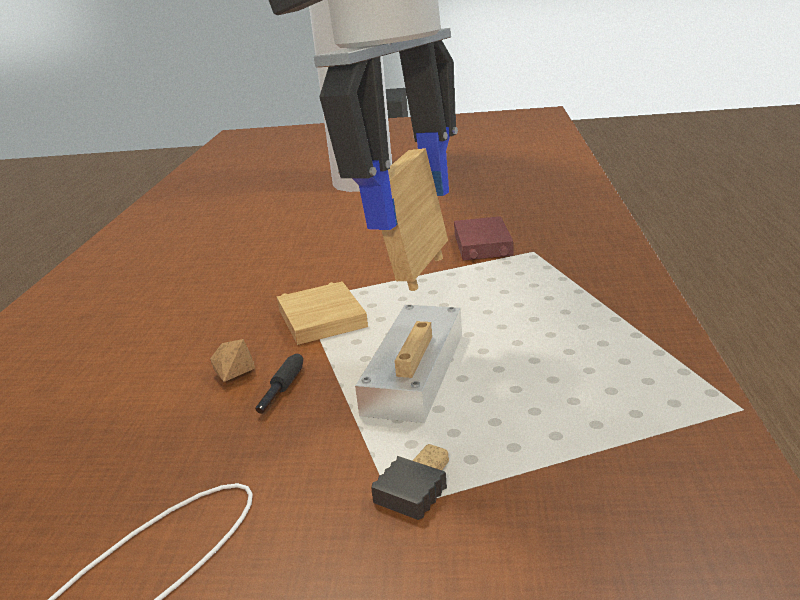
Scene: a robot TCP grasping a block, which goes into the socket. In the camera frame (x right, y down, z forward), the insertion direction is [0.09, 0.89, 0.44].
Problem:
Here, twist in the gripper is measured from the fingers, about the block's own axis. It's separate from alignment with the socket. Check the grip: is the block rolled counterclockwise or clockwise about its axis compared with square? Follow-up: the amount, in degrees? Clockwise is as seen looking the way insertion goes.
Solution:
3.3° counterclockwise
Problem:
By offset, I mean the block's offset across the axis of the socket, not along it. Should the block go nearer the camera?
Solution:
Yes
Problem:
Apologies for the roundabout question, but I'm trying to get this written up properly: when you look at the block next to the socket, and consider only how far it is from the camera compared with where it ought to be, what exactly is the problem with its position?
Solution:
It's too far from the camera
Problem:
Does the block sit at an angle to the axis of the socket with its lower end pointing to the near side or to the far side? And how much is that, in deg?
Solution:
1.0° to the far side
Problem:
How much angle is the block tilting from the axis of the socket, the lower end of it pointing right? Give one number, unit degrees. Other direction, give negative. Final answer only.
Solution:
9.5
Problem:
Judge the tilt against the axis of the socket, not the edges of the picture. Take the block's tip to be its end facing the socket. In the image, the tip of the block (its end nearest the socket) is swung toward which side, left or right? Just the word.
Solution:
right
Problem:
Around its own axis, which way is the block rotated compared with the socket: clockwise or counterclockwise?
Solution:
Clockwise
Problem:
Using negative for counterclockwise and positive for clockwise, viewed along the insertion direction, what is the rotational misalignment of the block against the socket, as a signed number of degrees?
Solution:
+9.9°
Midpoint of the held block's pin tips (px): (426, 273)
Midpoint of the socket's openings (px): (413, 340)
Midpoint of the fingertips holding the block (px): (410, 209)
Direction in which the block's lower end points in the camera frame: [0.25, 0.86, 0.45]
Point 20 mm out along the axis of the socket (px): (411, 312)
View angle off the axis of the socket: 60.4°
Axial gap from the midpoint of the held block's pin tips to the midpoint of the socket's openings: 31 mm
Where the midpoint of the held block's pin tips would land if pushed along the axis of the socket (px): (430, 315)
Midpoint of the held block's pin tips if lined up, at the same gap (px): (409, 296)
